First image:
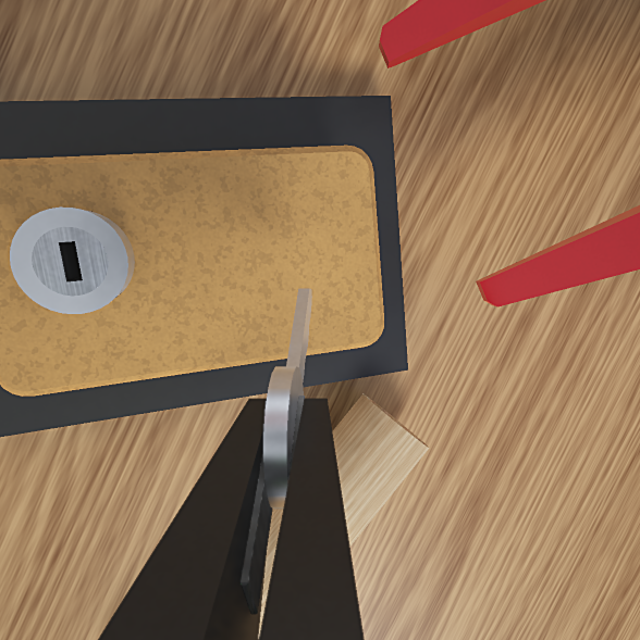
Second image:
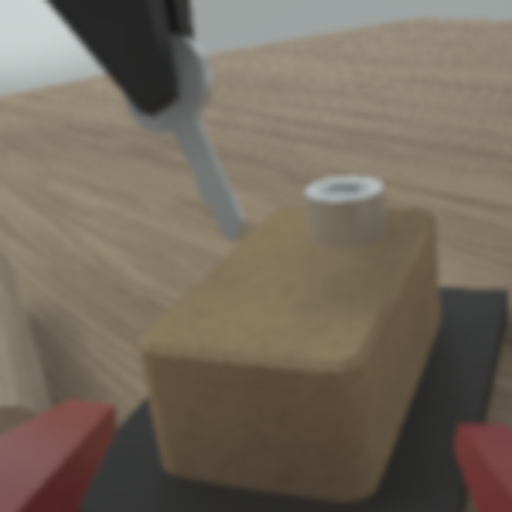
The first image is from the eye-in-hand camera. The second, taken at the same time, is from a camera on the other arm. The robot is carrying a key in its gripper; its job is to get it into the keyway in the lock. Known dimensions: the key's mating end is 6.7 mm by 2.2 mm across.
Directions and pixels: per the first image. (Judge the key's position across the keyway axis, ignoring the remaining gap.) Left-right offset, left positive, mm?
-44 mm
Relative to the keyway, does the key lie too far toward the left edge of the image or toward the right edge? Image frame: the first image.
It lies too far toward the right edge.
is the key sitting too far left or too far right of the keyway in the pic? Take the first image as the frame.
too far right
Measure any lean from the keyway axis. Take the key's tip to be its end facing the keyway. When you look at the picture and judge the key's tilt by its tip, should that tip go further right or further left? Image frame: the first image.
The tip should go further left.
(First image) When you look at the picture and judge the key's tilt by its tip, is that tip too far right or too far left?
The tip is too far right.
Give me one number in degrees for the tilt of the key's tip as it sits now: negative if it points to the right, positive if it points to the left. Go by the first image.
-15°
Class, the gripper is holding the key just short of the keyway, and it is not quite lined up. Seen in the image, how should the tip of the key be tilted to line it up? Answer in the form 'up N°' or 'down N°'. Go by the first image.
down 30°
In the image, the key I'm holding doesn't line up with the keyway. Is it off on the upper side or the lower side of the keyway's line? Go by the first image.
lower
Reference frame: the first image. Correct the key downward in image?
No
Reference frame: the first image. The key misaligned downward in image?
Yes
